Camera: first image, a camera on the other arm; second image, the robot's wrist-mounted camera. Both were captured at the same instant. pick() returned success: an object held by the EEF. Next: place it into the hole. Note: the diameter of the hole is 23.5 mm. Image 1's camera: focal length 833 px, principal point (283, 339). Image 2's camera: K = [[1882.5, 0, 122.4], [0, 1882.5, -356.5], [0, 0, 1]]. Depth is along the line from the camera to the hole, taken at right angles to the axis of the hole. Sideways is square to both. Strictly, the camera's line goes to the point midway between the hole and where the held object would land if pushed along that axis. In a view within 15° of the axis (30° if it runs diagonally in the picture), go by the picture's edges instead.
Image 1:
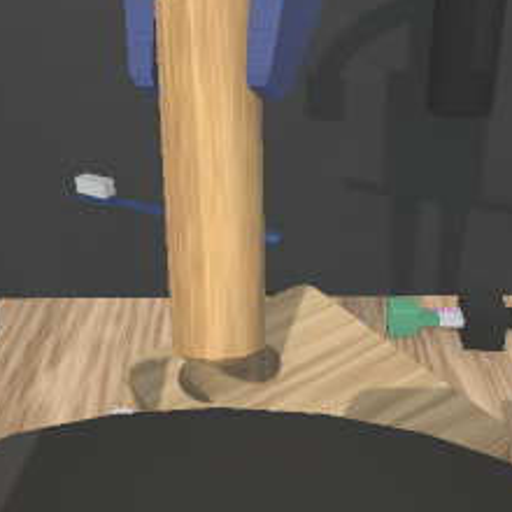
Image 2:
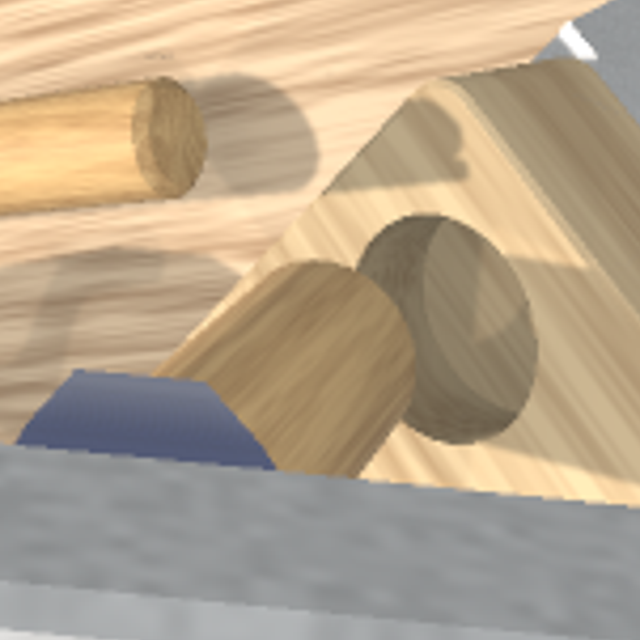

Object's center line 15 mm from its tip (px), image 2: (284, 397)
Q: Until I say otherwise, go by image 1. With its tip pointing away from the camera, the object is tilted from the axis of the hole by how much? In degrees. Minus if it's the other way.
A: -17
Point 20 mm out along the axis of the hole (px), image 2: (325, 368)
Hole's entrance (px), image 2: (439, 327)
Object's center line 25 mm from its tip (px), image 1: (215, 235)
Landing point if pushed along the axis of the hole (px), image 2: (385, 330)
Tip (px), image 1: (219, 353)
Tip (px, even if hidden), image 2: (329, 349)
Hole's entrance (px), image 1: (229, 369)
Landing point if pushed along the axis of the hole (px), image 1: (227, 390)
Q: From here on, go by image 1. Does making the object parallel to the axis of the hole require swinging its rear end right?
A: No
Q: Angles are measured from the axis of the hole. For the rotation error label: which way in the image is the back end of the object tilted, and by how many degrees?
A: Right, 10°
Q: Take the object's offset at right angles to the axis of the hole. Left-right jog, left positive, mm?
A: -1.4 mm
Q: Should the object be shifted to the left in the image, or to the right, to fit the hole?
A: It should be shifted to the right.
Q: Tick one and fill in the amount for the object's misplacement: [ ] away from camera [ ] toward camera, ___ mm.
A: Toward camera, 7.1 mm
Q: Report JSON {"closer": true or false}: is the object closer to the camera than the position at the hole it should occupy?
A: {"closer": true}
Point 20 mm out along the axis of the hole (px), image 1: (213, 295)
